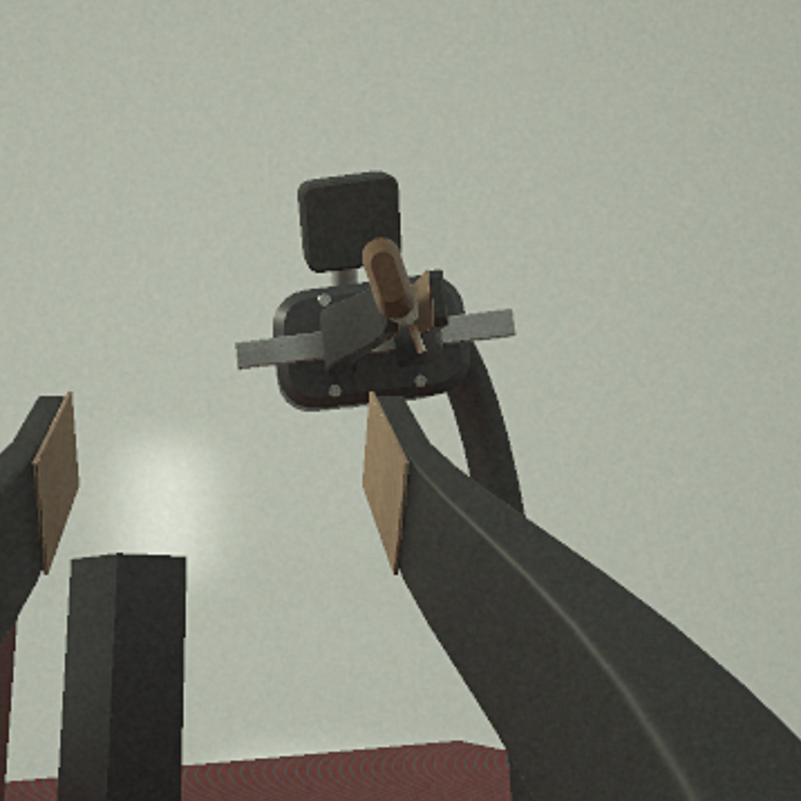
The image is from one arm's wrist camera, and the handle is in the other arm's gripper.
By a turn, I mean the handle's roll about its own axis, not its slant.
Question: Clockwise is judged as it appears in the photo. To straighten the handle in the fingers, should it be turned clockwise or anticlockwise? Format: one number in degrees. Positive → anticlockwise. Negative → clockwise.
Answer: -11.9

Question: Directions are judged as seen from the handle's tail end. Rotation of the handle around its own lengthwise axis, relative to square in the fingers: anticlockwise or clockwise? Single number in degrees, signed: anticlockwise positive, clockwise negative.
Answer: -11.9

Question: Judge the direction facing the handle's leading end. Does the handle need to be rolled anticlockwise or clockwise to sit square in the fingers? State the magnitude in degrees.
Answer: Clockwise, 11.9 deg
